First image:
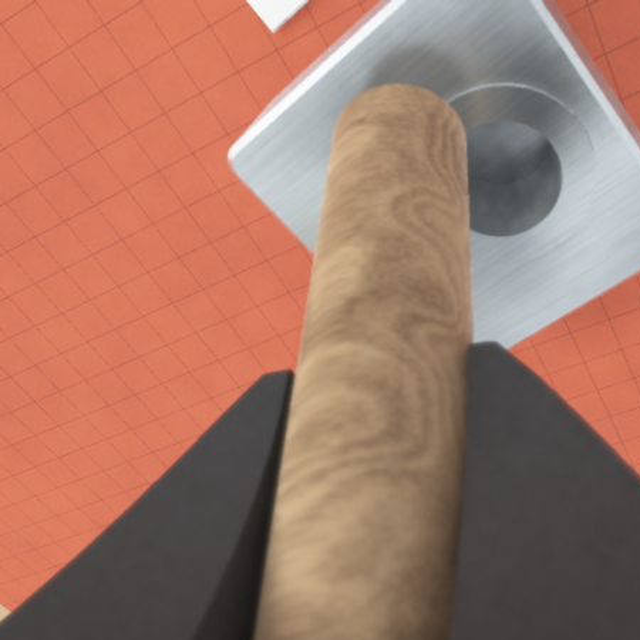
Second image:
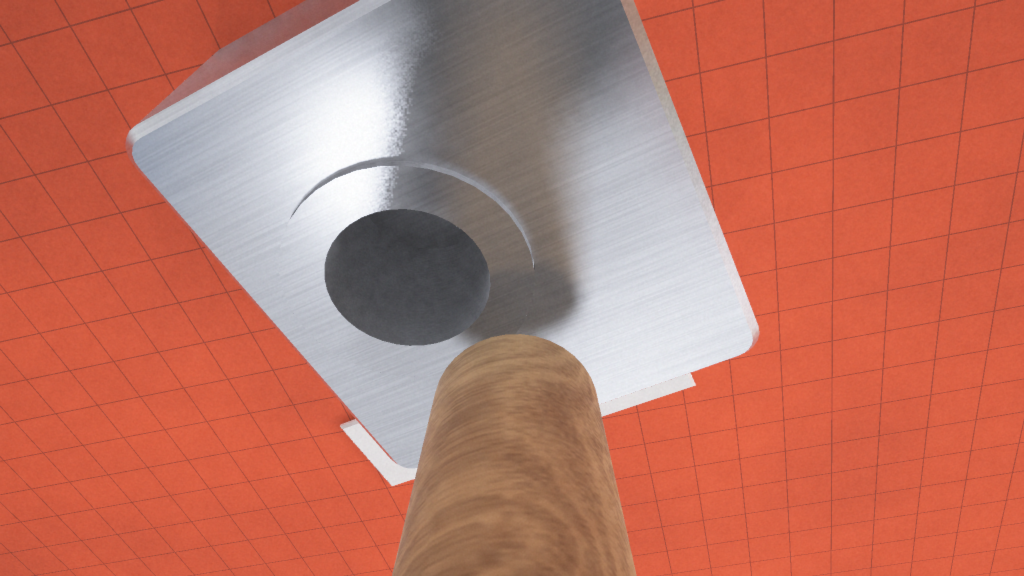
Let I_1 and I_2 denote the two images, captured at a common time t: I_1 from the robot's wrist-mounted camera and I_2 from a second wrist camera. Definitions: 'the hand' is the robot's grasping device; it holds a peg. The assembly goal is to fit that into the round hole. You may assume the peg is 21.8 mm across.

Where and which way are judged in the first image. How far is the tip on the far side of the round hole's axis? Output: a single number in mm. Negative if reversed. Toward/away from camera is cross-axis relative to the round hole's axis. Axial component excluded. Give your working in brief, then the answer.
The first image: tip at x=399, y=145, round hole at x=500, y=181
The second image: tip at x=515, y=410, round hole at x=407, y=281
Let g be the gap along the axis, d the offset away from the first image's camera, and s the offset to the right in the first image
s ≈ -18.2 mm
In the first image it looks -6.0 mm out along the axis: 0.37 g + 0.91 d + 0.16 s = -6.0
In the second image it looks 13.7 mm out along the axis: 0.58 g - 0.81 d - 0.08 s = 13.7
Solving: g = 10.4 mm, d = -7.6 mm
=> -7.6
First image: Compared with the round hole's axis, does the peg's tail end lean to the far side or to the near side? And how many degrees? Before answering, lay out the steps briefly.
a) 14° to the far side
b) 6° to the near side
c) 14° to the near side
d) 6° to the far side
If it were straight, the peg would be seen about 21° from end-on
It's seen about 35° from end-on
Its tail end leans 35 - 21 = 14° to the far side, so its tip points to the near side
=> a
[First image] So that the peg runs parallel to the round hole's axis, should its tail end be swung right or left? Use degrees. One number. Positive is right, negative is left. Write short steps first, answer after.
Tip at x=399, y=145
50 mm back along its center line: x=385, y=390
If it were straight, that would be at x=346, y=303
The difference has a component of 45.4 px right
At about 8.72 px/mm, that's 45.4 / 8.72 = 5.2 mm
Its tail end leans asin(5.2 / 50) = 6° that way, so its tip points left
=> -6
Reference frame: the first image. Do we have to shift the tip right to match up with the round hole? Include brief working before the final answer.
Tip at x=399, y=145, round hole at x=500, y=181
Gap along the axis ≈ 10.4 mm
Pushed straight in, it lands at x=406, y=124
Its miss has a component of 101.9 px left
Scale that way ≈ 5.61 px/mm
Offset = 101.9 / 5.61 = 18.2 mm
=> yes
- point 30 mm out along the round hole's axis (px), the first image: x=500, y=259
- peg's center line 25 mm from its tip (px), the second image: x=514, y=533
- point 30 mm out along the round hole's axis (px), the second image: x=372, y=453
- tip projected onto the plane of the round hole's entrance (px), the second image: x=515, y=358
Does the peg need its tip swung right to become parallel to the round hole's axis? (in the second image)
no
